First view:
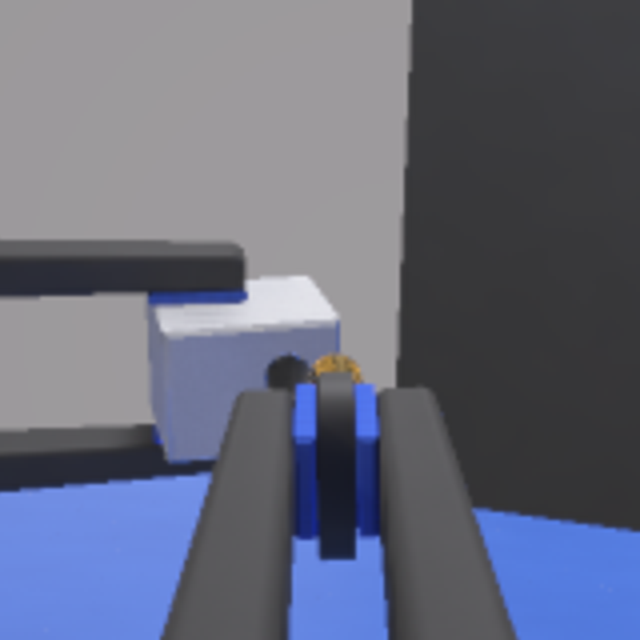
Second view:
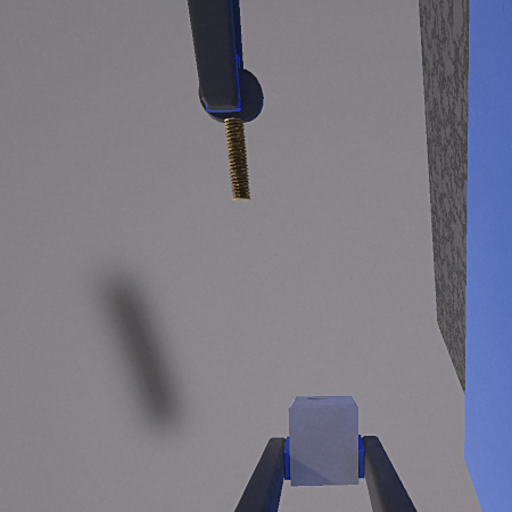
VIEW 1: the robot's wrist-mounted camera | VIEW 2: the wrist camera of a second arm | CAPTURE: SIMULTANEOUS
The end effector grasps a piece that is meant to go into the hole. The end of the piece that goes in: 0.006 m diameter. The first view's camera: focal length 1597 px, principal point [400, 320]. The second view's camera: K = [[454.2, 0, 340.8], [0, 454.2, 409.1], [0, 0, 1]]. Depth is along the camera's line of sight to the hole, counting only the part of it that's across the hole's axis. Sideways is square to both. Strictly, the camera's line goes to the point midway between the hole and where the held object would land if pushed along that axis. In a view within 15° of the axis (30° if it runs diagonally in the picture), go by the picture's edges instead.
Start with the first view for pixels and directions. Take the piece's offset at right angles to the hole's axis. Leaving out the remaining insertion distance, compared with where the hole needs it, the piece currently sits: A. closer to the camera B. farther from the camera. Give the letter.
A
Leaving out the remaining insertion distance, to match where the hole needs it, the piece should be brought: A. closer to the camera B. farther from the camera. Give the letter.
B
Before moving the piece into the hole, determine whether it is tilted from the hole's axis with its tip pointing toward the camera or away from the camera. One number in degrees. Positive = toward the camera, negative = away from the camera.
-7
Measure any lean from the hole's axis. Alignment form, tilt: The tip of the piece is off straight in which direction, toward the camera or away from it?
The tip is off straight by 7° away from the camera.
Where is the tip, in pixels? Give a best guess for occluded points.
[335, 377]
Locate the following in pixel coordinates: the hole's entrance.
[288, 376]
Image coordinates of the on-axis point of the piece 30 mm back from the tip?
[336, 475]
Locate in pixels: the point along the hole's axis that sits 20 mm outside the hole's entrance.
[314, 422]
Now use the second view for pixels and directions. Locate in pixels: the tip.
[241, 200]
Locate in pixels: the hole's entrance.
[317, 398]
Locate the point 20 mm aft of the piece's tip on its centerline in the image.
[234, 126]
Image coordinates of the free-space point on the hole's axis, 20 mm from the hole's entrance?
[316, 340]
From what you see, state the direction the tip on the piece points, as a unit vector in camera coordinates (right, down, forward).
[0.03, 0.94, 0.34]
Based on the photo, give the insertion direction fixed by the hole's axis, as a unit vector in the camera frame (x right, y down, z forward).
[0.01, 0.99, 0.14]
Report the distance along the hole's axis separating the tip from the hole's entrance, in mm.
63.5 mm
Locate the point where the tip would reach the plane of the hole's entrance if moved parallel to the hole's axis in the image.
[249, 401]
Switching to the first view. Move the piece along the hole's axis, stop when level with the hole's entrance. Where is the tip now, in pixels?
[244, 238]
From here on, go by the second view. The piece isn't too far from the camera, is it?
No, it isn't.
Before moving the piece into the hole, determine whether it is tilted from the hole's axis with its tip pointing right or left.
right
